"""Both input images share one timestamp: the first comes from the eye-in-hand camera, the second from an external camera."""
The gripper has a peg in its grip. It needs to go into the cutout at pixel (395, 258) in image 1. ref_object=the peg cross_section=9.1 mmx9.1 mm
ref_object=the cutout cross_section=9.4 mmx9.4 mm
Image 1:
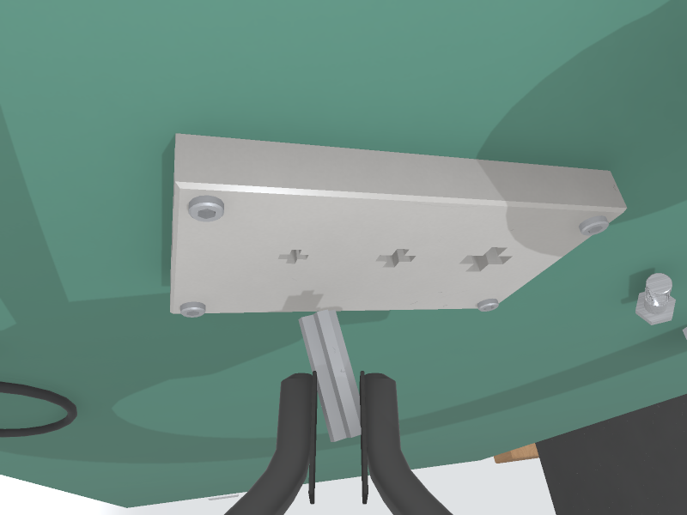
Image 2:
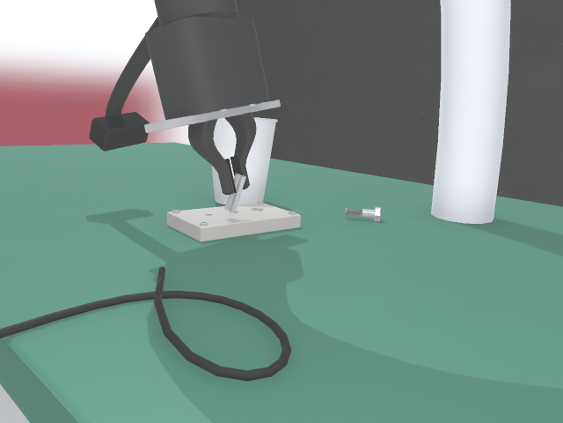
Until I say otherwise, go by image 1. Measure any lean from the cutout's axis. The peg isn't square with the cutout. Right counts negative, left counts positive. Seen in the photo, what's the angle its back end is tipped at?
-7.0°

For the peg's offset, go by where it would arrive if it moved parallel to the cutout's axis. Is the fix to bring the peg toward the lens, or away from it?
Toward the lens, 11 mm.

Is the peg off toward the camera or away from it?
away

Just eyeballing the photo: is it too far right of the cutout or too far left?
It's too far left.

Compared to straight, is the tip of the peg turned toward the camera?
Yes

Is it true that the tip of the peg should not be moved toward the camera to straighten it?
Yes

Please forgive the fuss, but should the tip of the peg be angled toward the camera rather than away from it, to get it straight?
No
